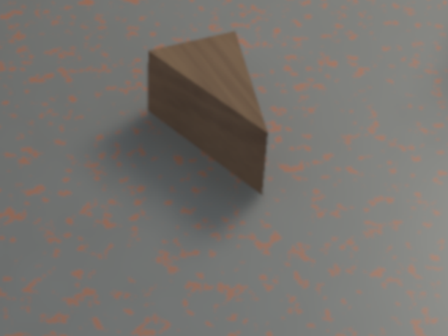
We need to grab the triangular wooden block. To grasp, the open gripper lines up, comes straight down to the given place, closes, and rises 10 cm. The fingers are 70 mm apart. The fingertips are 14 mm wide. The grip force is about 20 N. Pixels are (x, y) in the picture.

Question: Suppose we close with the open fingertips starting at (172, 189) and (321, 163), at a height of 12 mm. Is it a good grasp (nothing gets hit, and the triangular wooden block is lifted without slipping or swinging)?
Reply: Yes.
